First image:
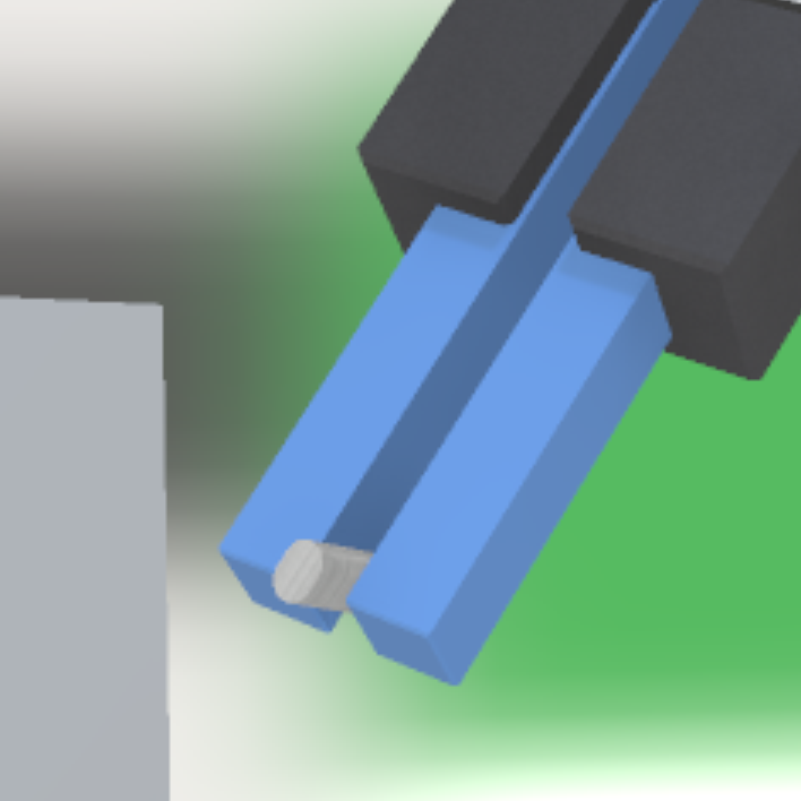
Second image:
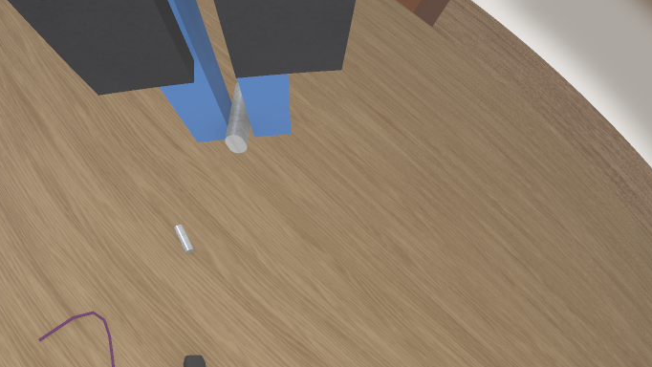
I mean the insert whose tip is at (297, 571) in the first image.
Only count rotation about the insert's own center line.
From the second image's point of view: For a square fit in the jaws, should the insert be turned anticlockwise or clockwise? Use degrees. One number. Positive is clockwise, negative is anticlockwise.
18.0

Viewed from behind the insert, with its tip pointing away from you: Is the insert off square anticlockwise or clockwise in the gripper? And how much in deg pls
18.0° anticlockwise

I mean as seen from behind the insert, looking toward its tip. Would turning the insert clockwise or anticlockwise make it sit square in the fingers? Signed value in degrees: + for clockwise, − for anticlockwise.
18.0
